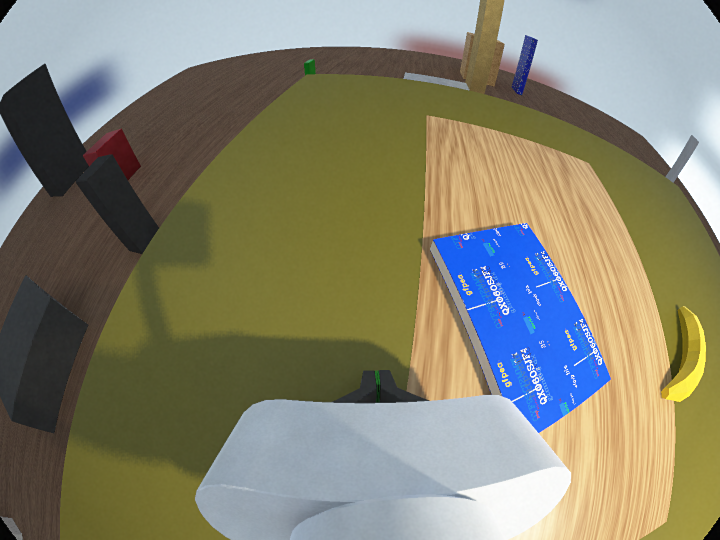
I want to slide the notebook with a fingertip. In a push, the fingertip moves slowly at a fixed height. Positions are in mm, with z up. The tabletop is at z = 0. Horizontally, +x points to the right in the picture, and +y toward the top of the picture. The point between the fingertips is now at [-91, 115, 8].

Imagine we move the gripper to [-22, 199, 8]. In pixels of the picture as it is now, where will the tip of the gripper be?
[464, 259]

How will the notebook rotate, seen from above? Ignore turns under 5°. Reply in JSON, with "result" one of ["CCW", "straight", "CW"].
{"result": "CW"}
